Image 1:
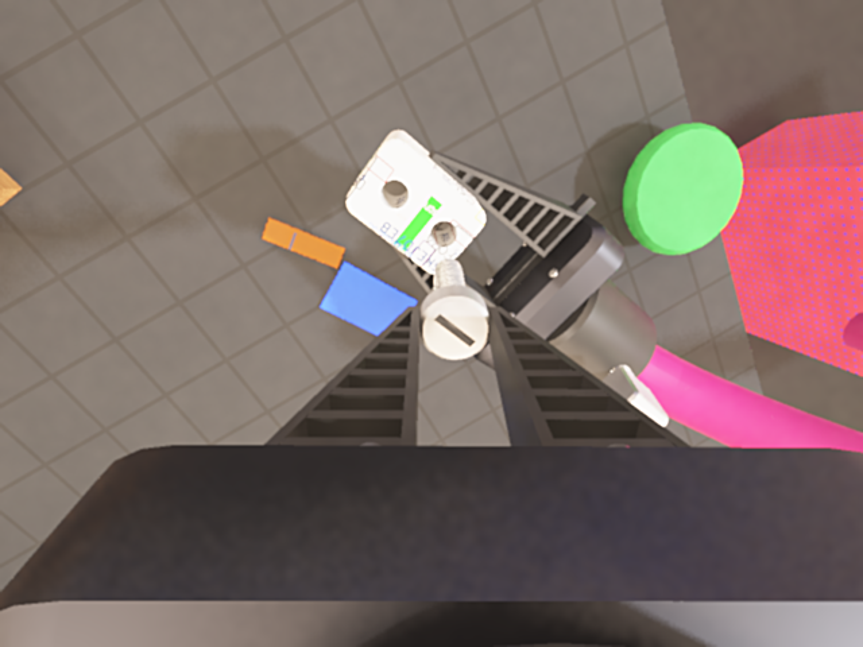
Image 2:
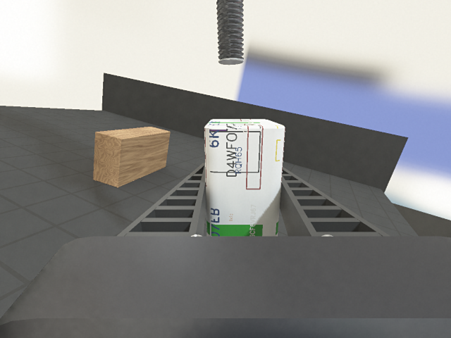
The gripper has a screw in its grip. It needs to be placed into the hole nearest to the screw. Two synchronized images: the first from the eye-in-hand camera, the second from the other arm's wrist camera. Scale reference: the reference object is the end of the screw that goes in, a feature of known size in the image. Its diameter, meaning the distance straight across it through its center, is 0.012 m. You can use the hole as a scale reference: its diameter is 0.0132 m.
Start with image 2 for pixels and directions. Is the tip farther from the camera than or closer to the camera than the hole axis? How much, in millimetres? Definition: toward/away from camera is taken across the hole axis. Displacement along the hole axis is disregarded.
5.5 mm closer
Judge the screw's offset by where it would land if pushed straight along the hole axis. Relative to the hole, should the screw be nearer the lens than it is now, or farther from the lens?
Farther
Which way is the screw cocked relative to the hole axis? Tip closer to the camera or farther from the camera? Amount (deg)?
1.4° closer
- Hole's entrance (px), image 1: (443, 234)
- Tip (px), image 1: (447, 270)
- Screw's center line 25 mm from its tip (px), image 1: (450, 293)
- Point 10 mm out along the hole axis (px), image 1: (445, 240)
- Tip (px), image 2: (231, 62)
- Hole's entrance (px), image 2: (243, 124)
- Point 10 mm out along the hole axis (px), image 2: (243, 104)
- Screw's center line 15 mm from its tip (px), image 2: (230, 25)
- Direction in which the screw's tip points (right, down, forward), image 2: [0.03, 0.97, 0.25]
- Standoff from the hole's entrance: 28.1 mm
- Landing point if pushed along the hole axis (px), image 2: (230, 125)
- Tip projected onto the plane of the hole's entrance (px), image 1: (443, 251)
